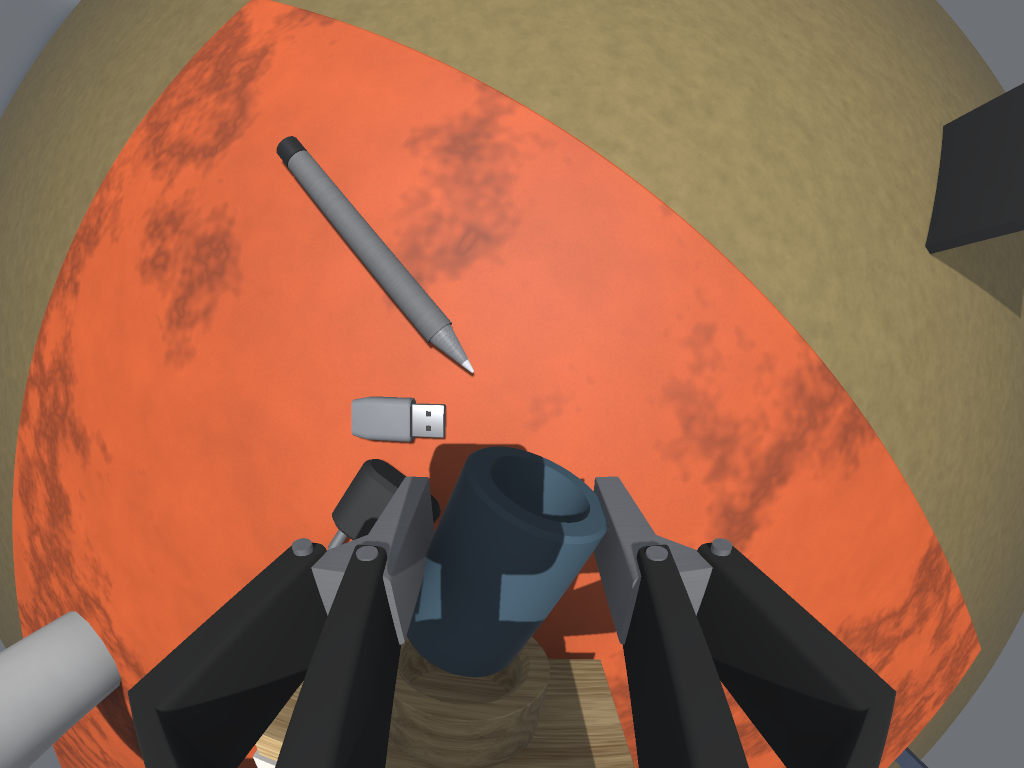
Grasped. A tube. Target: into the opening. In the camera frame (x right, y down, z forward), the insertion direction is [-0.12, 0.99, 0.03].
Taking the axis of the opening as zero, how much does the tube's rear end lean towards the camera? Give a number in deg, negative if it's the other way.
15

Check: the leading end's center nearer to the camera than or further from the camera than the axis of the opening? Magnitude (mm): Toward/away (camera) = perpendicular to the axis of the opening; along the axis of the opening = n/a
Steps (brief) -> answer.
Leading end at [461, 626], opening at [461, 657]
Gap along the axis ≈ 11.4 mm
Pushed straight in, it lands at [459, 651]
Its miss has a component of 5.6 px further from the camera
Scale that way ≈ 1.83 px/mm
Offset = 5.6 / 1.83 = 3.1 mm
=> further, 3.1 mm

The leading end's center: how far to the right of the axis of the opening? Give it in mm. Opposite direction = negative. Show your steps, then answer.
Leading end at [461, 626], opening at [461, 657]
Gap along the axis ≈ 11.4 mm
Pushed straight in, it lands at [459, 651]
Its miss has a component of 2.5 px to the left
Scale that way ≈ 3.05 px/mm
Offset = 2.5 / 3.05 = 0.8 mm
=> -0.8

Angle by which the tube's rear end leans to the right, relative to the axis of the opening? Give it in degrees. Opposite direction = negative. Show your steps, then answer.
Leading end at [461, 626]
50 mm back along its center line: [526, 513]
If it were straight, that would be at [476, 482]
The difference has a component of 51.0 px to the right
At about 3.71 px/mm, that's 51.0 / 3.71 = 13.7 mm
Its rear end leans asin(13.7 / 50) = 16° that way, so its leading end points to the left
=> 16

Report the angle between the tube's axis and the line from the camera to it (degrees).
42 deg

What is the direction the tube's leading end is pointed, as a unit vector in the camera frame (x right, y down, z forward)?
[-0.39, 0.88, 0.25]

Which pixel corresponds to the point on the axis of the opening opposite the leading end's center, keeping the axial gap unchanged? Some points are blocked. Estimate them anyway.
[464, 631]
